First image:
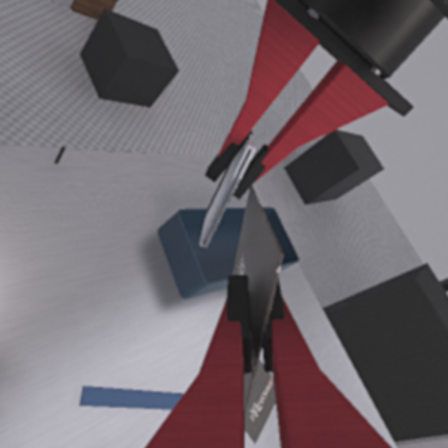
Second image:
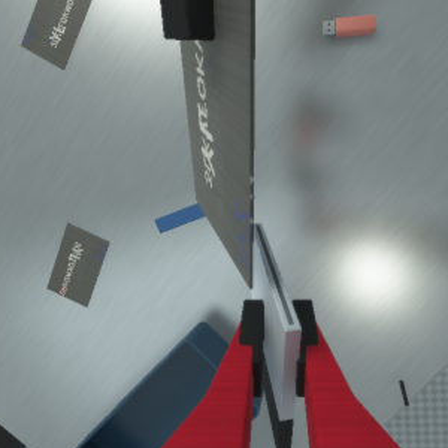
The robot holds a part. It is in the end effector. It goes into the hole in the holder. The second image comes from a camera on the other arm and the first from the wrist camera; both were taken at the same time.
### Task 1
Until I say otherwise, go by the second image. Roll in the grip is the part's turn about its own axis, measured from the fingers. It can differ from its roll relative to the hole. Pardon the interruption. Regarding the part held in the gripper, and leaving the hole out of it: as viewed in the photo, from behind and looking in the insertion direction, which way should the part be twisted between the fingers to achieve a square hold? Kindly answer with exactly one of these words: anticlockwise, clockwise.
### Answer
anticlockwise
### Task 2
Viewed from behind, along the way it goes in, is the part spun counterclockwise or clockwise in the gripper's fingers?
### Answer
clockwise
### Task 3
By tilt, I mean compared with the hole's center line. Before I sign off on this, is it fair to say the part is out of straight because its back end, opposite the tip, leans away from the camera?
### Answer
No
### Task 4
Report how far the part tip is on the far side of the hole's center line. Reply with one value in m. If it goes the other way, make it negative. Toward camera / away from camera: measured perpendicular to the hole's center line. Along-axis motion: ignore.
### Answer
+0.0122
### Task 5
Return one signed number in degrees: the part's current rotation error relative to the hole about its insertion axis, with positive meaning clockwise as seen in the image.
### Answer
-15
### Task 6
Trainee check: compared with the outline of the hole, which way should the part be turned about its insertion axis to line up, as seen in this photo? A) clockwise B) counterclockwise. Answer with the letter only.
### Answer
A
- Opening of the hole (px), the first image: (226, 199)
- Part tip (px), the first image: (240, 237)
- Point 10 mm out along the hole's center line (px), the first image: (225, 206)
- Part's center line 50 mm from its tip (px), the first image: (248, 284)
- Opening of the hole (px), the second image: (270, 264)
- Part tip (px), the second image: (219, 237)
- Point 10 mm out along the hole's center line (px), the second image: (271, 236)
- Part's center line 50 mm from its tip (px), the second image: (209, 75)
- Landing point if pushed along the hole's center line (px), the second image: (220, 245)
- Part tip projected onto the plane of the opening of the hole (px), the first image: (240, 234)
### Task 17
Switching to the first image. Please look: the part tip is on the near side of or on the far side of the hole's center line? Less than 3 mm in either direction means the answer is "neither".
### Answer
Far side
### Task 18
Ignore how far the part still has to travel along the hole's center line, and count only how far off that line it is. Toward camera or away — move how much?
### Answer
18.6 mm toward the camera.
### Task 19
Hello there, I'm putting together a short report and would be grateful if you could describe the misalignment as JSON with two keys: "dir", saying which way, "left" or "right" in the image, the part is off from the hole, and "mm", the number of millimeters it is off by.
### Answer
{"dir": "right", "mm": 8.0}
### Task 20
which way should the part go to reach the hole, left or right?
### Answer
left
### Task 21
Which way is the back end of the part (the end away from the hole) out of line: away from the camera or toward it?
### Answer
Toward it
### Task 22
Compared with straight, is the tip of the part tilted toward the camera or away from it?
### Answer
The tip is tilted 6° away from the camera.
